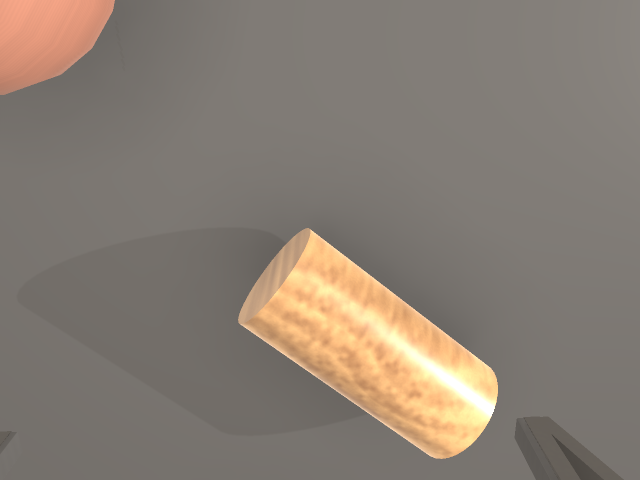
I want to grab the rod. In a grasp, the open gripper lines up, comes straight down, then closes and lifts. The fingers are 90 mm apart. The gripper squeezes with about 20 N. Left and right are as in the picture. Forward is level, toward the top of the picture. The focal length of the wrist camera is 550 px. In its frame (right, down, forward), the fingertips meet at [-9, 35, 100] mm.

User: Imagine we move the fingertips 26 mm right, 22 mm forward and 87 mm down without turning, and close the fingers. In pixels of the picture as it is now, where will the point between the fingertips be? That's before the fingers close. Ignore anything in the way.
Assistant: [370, 194]

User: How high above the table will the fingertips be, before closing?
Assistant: 13 mm

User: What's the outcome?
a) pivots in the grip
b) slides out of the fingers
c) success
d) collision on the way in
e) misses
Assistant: e
